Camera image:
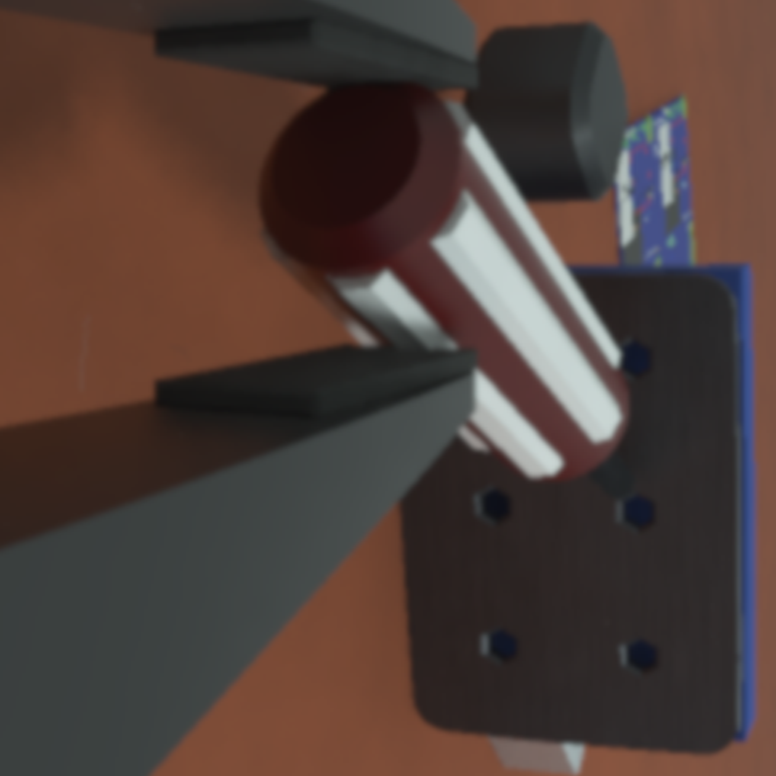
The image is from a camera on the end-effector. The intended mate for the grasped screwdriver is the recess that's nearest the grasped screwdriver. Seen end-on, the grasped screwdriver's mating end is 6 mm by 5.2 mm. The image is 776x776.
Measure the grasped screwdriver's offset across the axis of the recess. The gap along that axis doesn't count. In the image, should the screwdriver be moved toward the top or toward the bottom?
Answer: Bottom
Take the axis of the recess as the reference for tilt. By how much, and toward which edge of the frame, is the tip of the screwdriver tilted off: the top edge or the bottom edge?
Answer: 30° toward the bottom edge
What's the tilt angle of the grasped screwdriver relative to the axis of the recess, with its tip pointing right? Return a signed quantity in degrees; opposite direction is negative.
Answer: 1
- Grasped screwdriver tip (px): [619, 484]
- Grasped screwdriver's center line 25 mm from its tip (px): [583, 442]
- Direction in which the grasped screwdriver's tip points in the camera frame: [0.27, 0.45, 0.86]
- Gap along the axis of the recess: 5.0 mm
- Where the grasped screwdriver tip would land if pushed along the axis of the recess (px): [626, 477]
